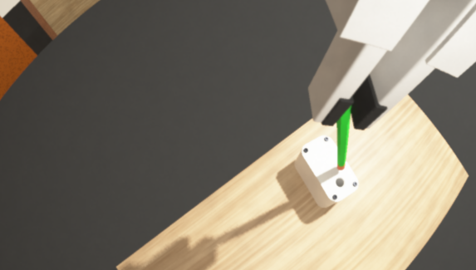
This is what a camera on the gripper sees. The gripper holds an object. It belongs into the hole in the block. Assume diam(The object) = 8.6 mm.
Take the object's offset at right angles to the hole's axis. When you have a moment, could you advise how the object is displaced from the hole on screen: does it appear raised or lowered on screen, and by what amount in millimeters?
Raised, 14.4 mm

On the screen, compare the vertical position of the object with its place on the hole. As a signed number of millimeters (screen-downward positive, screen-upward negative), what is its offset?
-14.4 mm

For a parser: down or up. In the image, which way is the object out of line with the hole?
up

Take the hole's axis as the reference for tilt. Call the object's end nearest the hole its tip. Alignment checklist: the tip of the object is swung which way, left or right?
right
